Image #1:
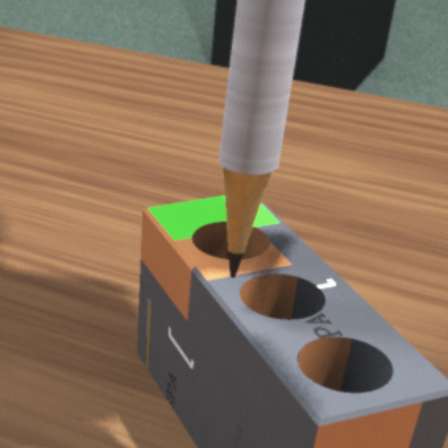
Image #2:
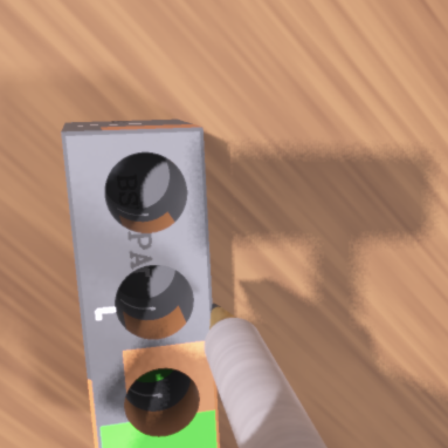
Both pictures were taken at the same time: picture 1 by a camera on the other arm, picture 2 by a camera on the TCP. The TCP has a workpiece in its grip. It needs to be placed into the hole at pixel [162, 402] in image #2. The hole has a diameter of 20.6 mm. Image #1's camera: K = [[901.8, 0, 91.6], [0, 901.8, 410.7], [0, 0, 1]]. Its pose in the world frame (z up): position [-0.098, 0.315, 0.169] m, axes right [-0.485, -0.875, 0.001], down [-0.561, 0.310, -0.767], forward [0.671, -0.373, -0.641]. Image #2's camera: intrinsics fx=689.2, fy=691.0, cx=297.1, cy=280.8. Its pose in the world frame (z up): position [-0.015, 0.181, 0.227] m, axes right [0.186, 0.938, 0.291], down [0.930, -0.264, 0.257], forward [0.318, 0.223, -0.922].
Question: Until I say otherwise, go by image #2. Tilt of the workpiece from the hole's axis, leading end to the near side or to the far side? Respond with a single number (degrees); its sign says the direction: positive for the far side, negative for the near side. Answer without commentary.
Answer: -1
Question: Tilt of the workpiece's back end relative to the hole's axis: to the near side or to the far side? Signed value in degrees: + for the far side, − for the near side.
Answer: 1
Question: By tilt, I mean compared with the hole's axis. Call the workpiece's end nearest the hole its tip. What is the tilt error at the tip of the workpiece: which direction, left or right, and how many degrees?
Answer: Right, 2°
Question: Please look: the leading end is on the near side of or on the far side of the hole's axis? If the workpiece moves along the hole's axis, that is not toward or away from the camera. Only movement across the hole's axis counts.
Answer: near side
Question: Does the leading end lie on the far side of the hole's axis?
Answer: no
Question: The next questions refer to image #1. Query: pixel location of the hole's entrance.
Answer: (230, 239)
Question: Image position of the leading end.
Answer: (232, 276)
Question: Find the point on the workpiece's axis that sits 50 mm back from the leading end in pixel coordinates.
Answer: (263, 54)
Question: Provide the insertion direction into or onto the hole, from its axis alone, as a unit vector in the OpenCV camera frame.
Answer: [0.00, 0.77, 0.64]
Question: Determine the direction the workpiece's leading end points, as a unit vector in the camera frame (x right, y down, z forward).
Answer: [-0.03, 0.79, 0.62]
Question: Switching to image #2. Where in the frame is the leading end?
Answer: (214, 305)
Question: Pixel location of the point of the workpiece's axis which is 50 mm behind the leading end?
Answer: (252, 387)
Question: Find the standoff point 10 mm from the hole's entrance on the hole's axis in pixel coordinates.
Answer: (166, 419)
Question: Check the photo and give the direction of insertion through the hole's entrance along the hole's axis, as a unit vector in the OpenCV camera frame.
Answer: [-0.29, -0.26, 0.92]
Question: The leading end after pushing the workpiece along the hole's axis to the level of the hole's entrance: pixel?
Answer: (208, 296)
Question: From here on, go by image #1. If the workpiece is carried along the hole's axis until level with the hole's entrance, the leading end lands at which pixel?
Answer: (229, 306)
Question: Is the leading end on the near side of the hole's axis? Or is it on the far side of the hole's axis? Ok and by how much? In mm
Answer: near side, 32.3 mm
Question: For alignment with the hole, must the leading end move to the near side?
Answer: no
